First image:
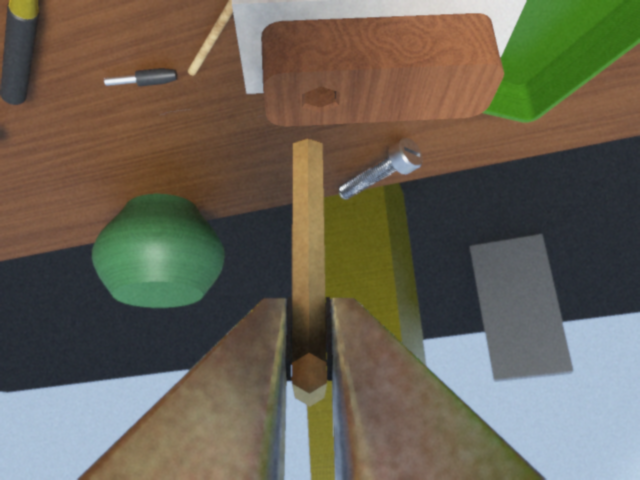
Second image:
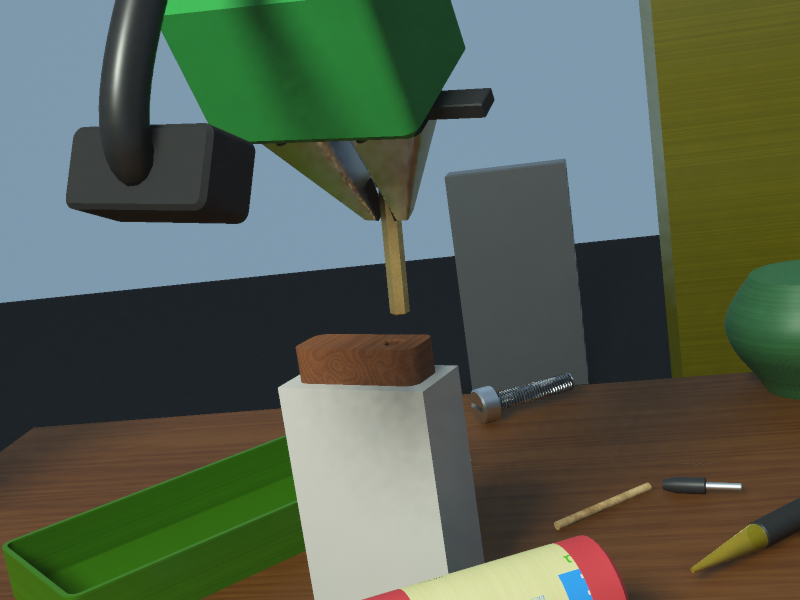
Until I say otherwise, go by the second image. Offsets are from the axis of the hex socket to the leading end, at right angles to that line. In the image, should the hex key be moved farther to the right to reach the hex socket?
No

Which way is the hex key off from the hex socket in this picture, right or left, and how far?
Right, 4.4 mm

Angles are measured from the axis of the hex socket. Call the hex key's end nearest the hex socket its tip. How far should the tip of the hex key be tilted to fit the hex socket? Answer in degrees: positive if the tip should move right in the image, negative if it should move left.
+3°

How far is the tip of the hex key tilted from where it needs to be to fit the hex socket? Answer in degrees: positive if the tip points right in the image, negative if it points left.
-3°
